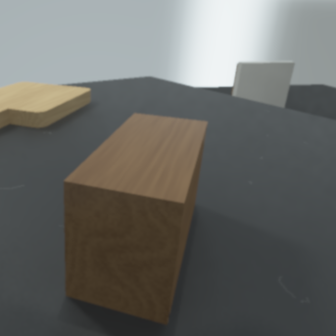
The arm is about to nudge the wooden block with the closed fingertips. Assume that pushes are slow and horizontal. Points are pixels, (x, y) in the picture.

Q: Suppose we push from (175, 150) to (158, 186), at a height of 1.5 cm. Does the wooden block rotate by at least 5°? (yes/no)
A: no
